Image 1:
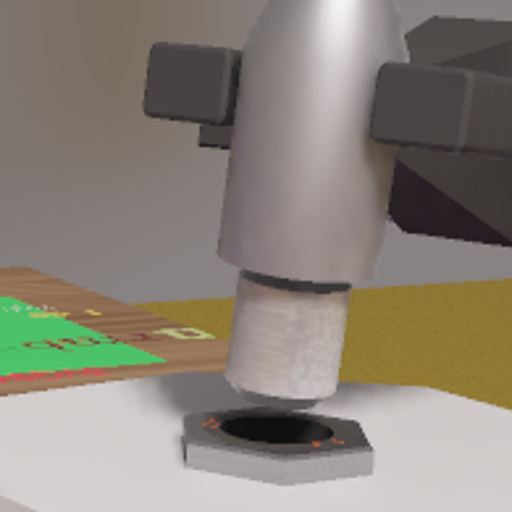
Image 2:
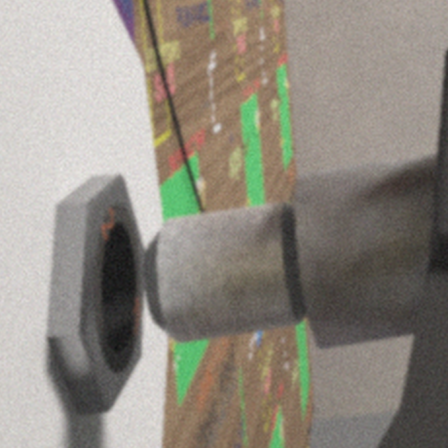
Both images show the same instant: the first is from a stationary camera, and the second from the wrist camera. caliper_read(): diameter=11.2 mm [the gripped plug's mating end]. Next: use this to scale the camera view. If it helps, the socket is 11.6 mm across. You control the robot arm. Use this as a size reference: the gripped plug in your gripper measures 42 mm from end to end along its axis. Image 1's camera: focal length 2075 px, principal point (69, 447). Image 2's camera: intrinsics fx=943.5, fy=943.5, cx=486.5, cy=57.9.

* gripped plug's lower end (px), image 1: (277, 398)
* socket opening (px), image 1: (276, 430)
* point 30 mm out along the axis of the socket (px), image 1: (295, 131)
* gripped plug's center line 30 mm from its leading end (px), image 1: (320, 100)
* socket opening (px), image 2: (119, 286)
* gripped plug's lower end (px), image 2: (157, 283)
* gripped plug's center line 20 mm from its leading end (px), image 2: (376, 249)
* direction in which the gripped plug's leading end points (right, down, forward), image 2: [-0.99, 0.14, -0.07]
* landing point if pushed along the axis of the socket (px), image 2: (119, 286)
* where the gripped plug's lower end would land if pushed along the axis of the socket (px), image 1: (275, 430)
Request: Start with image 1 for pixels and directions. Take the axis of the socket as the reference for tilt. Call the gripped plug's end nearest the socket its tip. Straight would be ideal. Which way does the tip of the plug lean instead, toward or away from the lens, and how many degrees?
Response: Away from the lens, 2°
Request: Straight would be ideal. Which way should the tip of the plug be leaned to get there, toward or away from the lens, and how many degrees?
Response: Toward the lens, 2°
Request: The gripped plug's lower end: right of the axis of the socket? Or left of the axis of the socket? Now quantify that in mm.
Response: left, 0.1 mm
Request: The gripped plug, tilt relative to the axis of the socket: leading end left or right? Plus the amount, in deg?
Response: left, 4°
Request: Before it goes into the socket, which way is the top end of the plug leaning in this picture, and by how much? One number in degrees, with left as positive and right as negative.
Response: -4°
